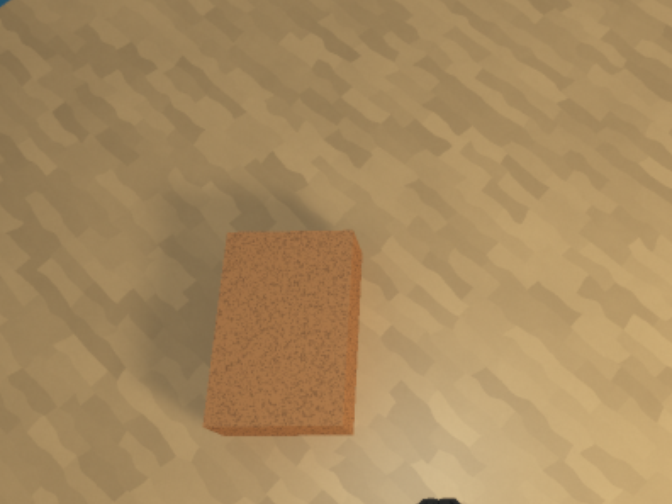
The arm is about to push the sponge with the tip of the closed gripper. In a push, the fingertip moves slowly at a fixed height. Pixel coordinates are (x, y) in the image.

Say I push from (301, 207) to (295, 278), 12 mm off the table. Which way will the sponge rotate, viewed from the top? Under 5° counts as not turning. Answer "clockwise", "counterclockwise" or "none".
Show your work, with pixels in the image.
In the image, it goes mostly down.
The center of mass is at (289, 332).
The push's line passes through the center of mass.
Pushing down, through the center of mass, slides it with almost no turn.
Answer: none
